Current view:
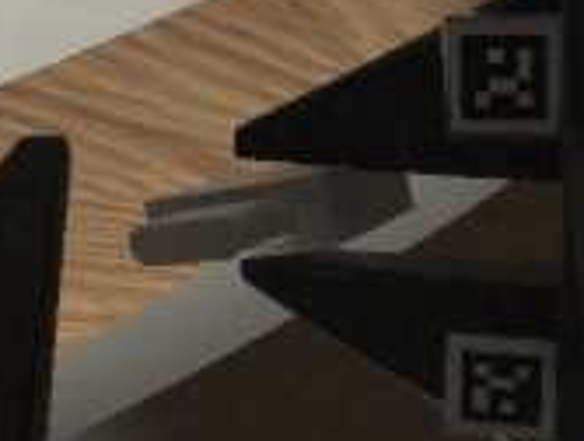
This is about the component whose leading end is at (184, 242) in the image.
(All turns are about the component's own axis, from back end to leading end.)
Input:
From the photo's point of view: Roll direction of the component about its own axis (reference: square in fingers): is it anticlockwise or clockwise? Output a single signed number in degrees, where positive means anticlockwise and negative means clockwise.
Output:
+16

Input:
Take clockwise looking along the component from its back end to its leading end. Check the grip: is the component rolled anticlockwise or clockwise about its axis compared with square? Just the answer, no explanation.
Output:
clockwise

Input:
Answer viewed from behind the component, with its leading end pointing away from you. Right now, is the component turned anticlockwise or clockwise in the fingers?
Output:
clockwise

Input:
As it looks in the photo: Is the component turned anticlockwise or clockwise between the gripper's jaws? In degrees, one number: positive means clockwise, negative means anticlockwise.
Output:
-16
